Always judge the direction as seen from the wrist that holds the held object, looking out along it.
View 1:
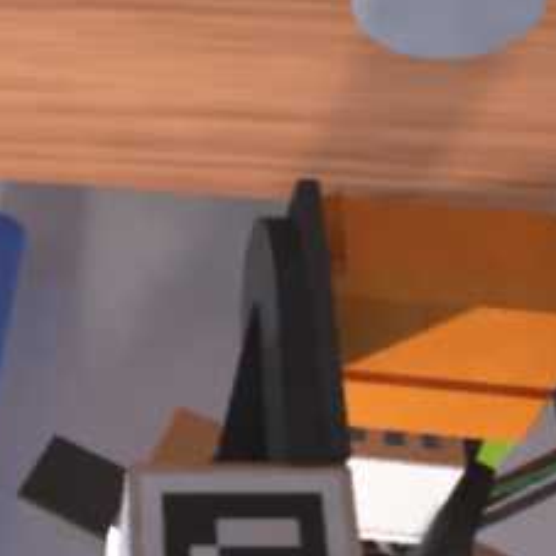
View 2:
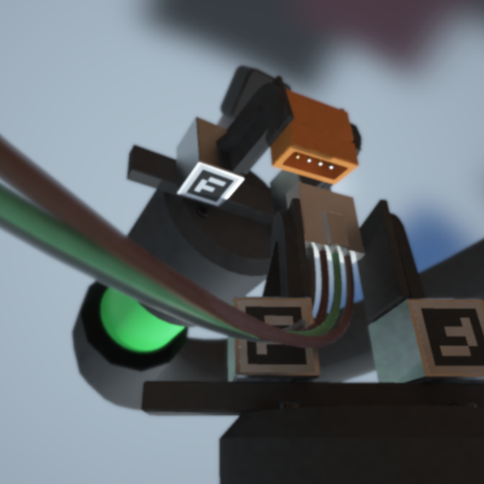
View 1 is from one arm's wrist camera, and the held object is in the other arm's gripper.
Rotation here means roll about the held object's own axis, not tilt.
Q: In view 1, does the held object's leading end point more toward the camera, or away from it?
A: toward
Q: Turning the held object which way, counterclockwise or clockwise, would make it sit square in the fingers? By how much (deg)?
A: counterclockwise, 22 deg
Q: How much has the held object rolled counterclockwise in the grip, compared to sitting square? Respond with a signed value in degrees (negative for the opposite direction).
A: -22
